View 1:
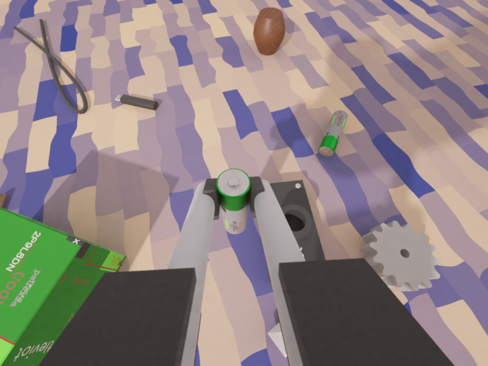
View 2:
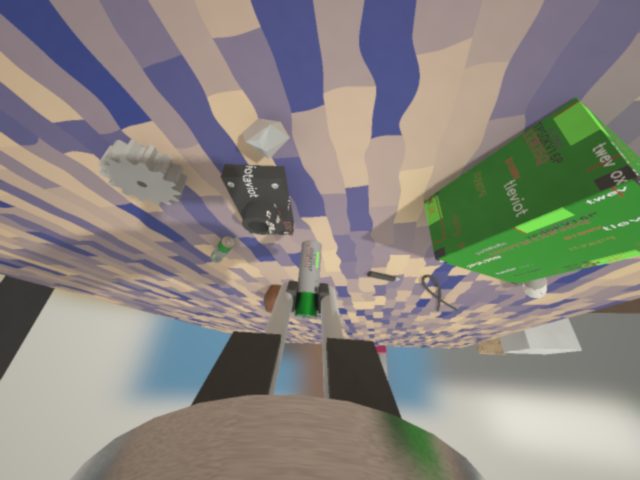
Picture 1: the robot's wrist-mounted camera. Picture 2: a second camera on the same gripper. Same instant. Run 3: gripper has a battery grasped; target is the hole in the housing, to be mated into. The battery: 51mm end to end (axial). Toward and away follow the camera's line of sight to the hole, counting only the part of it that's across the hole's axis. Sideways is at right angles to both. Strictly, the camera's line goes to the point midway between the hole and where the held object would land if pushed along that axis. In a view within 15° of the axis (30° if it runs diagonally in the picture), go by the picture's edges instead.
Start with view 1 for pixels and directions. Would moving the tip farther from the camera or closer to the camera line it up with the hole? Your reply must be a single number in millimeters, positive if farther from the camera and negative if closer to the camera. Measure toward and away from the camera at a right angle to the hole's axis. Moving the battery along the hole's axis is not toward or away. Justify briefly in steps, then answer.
View 1: tip at (235,223), hole at (294,220)
View 2: tip at (311,244), hole at (258,227)
Let g be the gap along the axis, d the offset away from view 1's camera, and s the offset to the right in view 1
s ≈ -35.3 mm
In view 1 it looks -22.3 mm out along the axis: 0.38 g + 0.88 d + 0.28 s = -22.3
In view 2 it looks 4.5 mm out along the axis: 0.87 g + 0.49 d - 0.08 s = 4.5
Solving: g = 13.0 mm, d = -19.7 mm
=> 19.7
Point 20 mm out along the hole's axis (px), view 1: (301,209)
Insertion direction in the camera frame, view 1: [0.00, 0.46, 0.89]
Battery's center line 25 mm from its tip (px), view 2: (309,278)
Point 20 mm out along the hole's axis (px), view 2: (253,251)
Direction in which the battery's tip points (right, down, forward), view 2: [0.06, -0.89, 0.44]
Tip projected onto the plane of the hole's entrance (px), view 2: (313,228)
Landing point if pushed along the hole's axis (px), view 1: (235,228)

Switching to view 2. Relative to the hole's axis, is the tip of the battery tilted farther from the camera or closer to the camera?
Closer

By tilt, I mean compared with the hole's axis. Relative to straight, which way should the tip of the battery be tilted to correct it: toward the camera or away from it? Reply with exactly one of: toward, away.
away

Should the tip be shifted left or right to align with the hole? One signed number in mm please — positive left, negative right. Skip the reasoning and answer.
39.5

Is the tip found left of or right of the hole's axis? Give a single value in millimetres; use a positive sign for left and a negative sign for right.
-39.5
